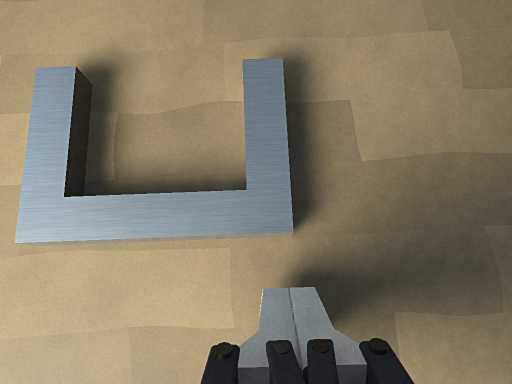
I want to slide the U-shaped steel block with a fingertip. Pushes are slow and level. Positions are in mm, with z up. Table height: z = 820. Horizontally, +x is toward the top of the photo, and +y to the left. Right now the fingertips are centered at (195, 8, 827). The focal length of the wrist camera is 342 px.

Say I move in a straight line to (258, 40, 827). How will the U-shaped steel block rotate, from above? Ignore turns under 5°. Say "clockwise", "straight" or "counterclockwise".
counterclockwise

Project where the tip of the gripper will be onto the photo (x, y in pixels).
(204, 149)

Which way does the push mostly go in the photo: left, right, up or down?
up
